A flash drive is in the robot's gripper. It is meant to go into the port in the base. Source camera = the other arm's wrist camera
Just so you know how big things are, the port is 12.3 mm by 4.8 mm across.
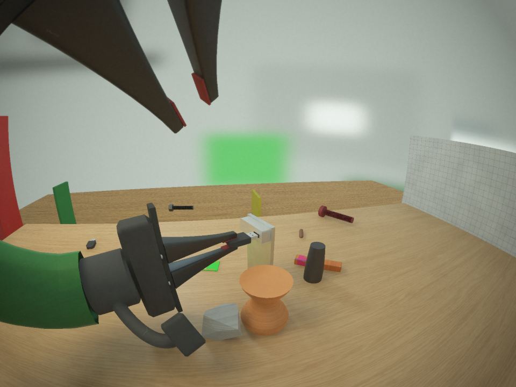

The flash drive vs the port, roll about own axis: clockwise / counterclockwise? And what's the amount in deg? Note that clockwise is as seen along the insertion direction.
Can't tell exactly from this view: probably between 42° clockwise and 6° counterclockwise. A closer look or another angle would help.
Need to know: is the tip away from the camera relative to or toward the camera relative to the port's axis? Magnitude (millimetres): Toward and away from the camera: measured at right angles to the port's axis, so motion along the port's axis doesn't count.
Can't tell exactly from this view: probably between 4.0 mm toward and 7.0 mm away. I'd look again from closer, or from another side.
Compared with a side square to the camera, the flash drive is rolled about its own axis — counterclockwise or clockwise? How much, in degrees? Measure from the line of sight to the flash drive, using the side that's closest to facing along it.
Hard to tell from this view: somewhere between 72° clockwise and 23° clockwise. I'd look again from closer, or from another side.
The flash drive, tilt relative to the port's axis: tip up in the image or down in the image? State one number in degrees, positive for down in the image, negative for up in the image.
0
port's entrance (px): [256, 234]
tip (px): [255, 235]
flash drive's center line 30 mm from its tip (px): [234, 240]
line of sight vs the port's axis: 59°
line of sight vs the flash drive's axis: 60°
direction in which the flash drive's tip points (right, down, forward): [0.82, -0.14, 0.55]
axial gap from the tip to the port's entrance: 1.8 mm
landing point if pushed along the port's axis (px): [256, 234]
